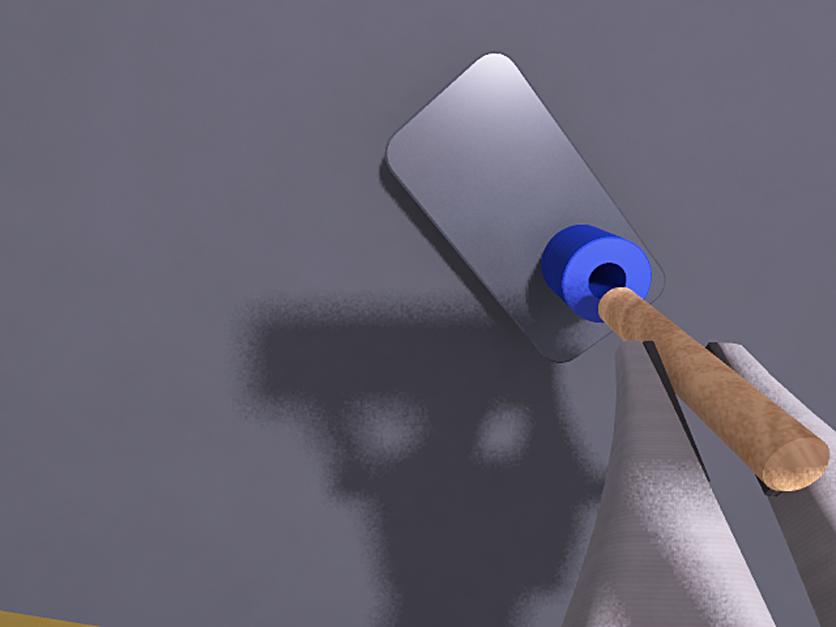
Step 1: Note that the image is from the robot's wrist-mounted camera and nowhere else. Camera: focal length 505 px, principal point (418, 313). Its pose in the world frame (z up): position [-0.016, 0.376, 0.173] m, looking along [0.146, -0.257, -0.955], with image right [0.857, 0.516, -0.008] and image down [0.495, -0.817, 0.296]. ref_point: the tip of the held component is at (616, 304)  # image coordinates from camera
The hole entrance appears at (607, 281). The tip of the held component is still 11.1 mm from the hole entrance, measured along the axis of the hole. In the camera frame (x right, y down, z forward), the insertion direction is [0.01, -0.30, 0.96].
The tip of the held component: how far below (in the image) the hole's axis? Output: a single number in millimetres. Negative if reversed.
3
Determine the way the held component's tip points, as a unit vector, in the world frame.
[-0.16, 0.06, -0.99]
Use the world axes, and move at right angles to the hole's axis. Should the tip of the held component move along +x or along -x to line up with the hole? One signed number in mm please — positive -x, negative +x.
0
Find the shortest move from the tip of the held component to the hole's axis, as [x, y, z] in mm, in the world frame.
[-0.5, 3.4, 0.0]
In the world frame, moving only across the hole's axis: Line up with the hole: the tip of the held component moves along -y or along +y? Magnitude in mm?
3 mm +y
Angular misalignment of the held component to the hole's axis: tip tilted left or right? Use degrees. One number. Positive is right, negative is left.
-6
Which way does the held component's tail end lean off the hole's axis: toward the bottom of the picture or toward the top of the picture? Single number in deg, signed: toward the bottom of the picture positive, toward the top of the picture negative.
8
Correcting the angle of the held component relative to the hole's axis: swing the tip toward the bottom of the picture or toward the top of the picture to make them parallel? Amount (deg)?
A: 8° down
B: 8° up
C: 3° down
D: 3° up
A
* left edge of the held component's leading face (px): (599, 305)
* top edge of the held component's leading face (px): (619, 288)
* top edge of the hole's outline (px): (609, 262)
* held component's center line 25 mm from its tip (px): (672, 355)
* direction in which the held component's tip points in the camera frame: [-0.10, -0.42, 0.90]
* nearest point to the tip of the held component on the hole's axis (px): (623, 292)
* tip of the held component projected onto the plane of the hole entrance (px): (600, 292)
